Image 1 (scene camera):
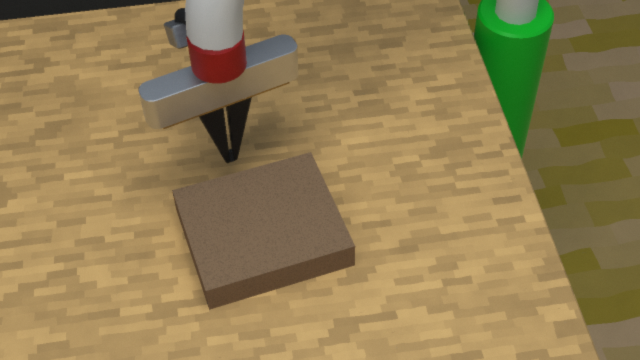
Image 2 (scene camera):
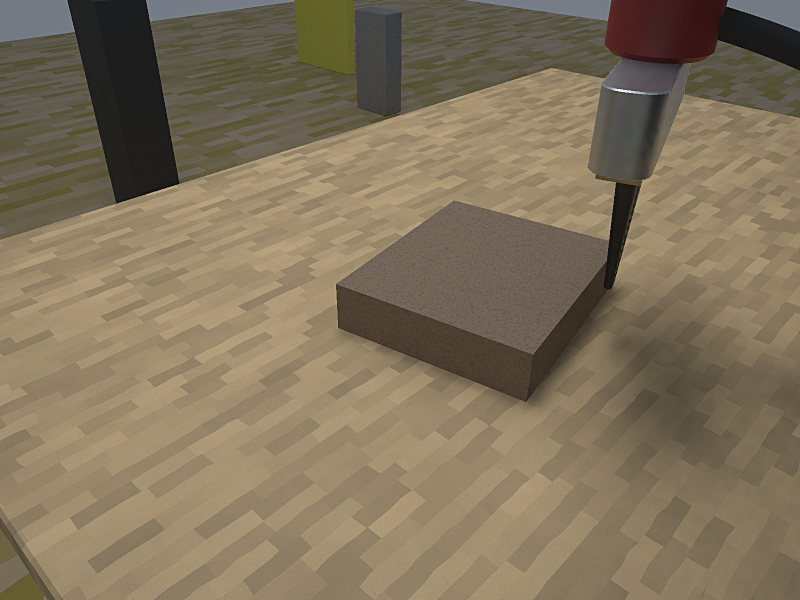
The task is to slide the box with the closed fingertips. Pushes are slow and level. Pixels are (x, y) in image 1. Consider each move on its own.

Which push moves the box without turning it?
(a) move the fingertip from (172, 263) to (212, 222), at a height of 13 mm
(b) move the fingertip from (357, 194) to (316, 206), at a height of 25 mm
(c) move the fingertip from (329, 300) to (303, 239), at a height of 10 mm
(b)

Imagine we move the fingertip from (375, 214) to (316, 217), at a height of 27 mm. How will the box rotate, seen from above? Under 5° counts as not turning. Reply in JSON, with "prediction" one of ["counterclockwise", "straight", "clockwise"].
{"prediction": "straight"}

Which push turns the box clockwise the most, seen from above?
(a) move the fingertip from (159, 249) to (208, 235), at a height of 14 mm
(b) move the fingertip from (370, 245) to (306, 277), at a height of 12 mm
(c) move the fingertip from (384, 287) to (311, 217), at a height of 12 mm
(b)
